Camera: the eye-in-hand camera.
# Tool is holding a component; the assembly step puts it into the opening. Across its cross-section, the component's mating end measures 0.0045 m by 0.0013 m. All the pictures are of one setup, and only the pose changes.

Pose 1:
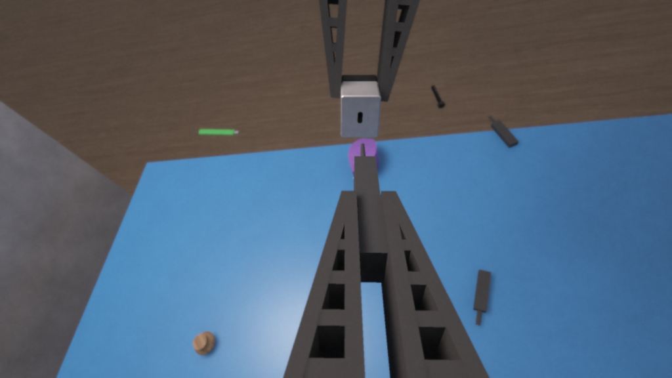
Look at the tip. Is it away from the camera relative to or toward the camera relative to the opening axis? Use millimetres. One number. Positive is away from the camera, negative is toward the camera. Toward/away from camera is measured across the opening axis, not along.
0.0
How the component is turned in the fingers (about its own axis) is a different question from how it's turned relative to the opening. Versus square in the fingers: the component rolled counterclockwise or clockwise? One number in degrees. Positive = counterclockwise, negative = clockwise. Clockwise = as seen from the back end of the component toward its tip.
0
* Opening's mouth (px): (360, 117)
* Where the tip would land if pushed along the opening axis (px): (360, 117)
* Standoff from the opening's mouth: 23.4 mm

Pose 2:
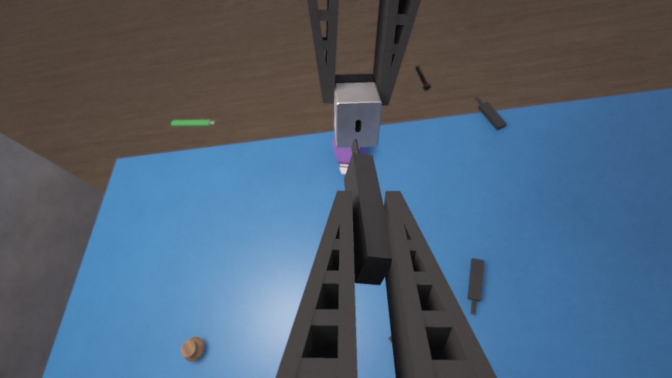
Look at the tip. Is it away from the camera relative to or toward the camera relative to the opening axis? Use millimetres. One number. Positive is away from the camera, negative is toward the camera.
3.3
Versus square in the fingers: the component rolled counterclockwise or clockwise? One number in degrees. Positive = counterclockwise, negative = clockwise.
-14
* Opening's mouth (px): (358, 126)
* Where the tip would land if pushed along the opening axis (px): (352, 135)
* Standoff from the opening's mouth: 5.4 mm

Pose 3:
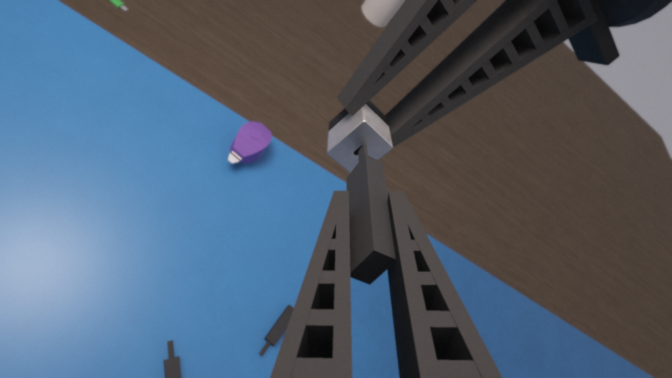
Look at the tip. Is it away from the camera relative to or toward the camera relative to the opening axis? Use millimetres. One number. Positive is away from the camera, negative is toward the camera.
-0.9
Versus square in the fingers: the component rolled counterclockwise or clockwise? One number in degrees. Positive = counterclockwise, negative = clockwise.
-31
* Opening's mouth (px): (359, 150)
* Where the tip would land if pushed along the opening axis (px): (362, 148)
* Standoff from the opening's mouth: 0.2 mm

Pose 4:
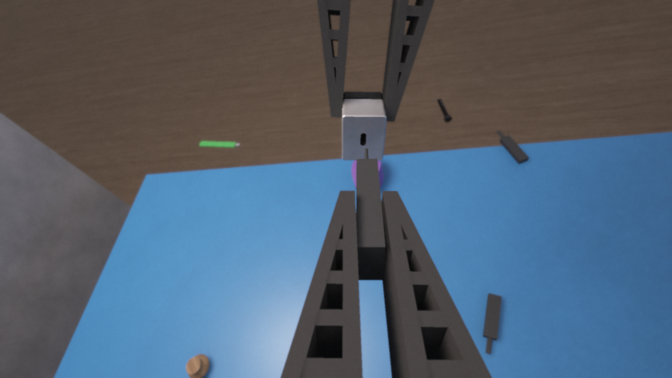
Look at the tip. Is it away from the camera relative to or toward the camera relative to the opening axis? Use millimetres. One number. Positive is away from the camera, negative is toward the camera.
2.9
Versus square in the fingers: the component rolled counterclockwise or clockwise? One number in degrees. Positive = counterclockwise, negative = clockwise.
3
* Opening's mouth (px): (363, 139)
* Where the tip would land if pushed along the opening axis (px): (365, 146)
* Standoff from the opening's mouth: 5.3 mm

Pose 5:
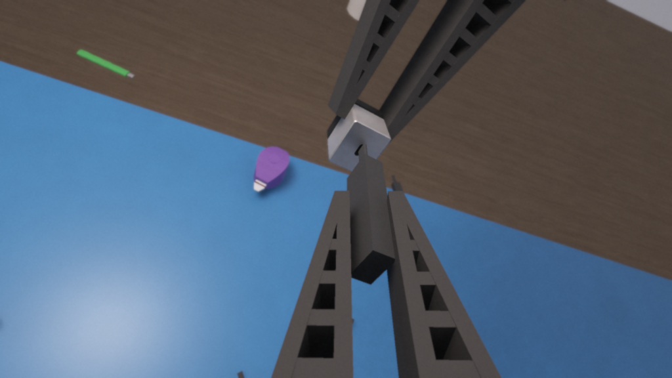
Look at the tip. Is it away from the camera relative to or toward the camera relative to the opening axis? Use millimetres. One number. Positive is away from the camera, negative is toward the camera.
-1.3
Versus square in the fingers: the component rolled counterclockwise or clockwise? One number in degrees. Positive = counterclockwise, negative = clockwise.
-29
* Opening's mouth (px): (359, 150)
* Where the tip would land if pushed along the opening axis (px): (362, 146)
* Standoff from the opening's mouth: 1.3 mm

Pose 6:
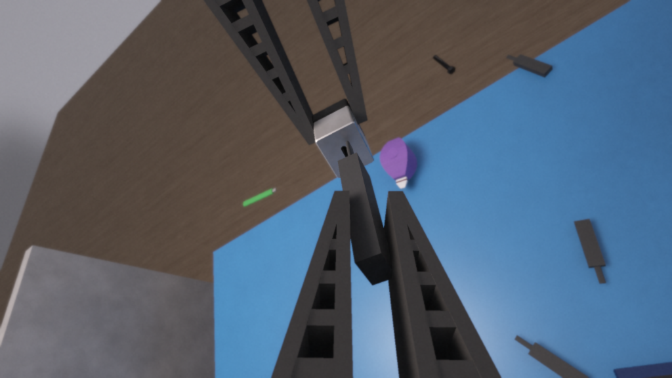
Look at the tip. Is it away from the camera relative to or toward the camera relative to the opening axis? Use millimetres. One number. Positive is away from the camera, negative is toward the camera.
-3.3
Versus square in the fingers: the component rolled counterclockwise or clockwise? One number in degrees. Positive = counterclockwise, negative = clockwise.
25
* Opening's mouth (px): (345, 151)
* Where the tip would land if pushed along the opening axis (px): (348, 142)
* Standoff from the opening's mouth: 1.9 mm

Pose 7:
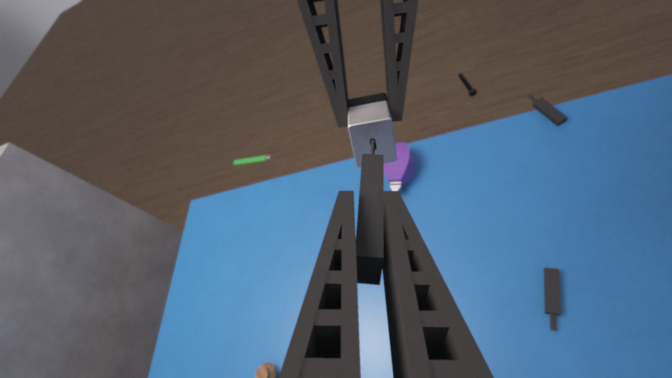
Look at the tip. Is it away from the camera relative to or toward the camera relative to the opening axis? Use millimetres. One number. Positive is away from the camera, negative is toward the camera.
-3.0
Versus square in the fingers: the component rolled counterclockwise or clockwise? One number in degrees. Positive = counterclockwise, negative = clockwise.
0
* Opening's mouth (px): (373, 144)
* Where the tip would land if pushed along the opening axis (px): (371, 137)
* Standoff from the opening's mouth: 4.7 mm

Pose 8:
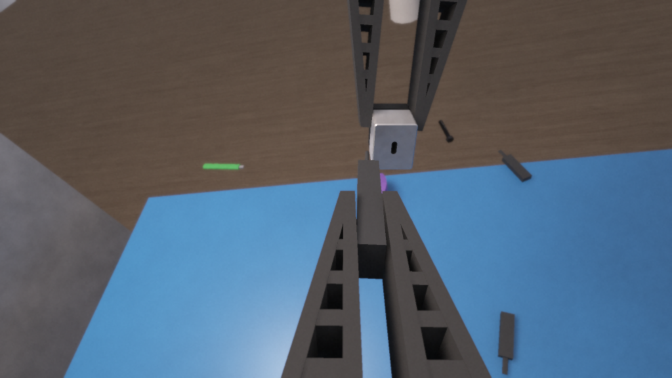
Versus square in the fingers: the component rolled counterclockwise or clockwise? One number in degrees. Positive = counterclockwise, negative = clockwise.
0
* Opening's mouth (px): (394, 147)
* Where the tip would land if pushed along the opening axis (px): (365, 148)
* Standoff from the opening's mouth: 5.9 mm
